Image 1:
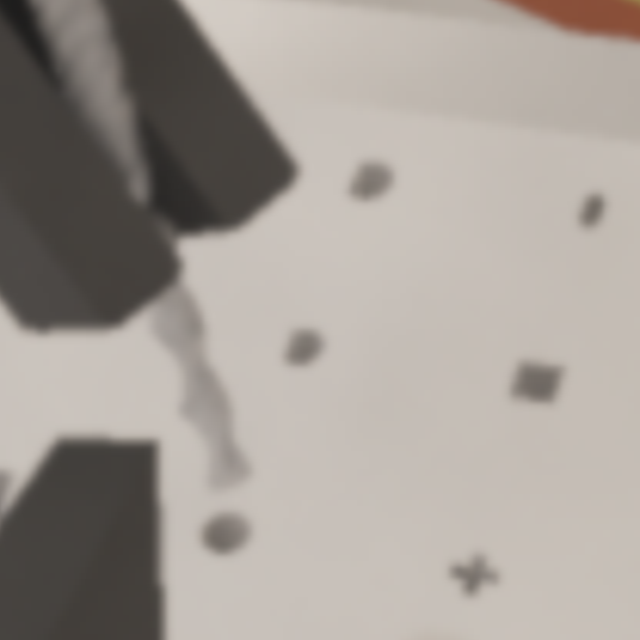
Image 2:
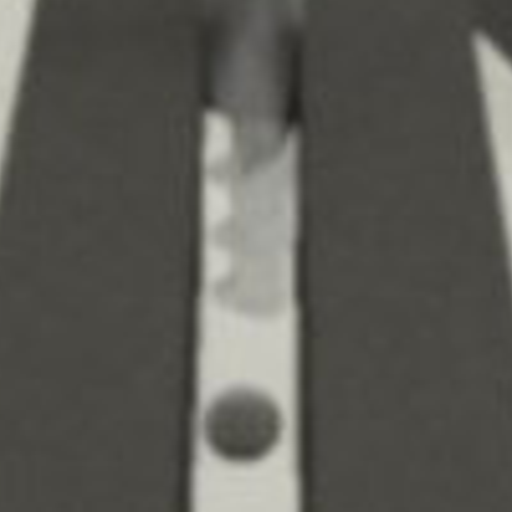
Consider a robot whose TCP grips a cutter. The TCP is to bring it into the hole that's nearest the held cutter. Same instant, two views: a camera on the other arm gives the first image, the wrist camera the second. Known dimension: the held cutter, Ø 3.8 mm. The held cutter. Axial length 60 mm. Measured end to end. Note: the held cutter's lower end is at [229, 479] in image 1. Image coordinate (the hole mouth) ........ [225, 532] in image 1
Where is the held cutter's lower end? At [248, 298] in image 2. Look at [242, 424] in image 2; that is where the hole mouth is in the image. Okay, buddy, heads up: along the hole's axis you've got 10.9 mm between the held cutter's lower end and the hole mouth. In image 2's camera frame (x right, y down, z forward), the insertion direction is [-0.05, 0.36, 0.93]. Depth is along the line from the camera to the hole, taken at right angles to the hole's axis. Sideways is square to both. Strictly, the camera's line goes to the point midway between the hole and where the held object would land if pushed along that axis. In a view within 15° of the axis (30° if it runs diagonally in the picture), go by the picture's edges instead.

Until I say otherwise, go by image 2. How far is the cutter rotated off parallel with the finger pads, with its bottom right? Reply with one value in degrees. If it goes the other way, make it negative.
0
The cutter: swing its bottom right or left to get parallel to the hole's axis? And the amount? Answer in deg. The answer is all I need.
0 degrees
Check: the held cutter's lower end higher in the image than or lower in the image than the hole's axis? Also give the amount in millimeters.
Higher, 3.6 mm
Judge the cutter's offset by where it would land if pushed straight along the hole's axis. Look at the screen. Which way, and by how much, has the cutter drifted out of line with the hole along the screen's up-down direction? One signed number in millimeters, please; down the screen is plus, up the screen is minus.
-3.6 mm
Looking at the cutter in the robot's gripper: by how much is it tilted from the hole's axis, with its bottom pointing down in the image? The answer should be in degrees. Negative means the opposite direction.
0
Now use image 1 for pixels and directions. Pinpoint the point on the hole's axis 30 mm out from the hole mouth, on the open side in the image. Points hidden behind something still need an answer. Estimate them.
[141, 295]
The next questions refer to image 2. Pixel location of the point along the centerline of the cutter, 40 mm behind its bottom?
[252, 18]
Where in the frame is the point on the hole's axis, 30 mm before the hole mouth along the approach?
[244, 260]
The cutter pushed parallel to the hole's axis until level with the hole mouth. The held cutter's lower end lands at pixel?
[247, 355]
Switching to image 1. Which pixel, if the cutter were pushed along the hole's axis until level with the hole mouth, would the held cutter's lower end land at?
[255, 557]
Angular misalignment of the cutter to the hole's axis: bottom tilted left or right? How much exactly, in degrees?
0 degrees
